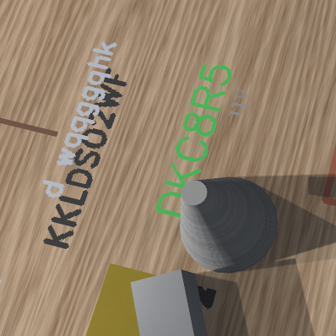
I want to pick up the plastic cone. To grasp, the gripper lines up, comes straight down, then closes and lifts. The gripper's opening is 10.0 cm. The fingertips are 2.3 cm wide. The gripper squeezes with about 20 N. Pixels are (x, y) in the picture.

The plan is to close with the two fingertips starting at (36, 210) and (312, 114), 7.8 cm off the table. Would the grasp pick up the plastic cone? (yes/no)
no
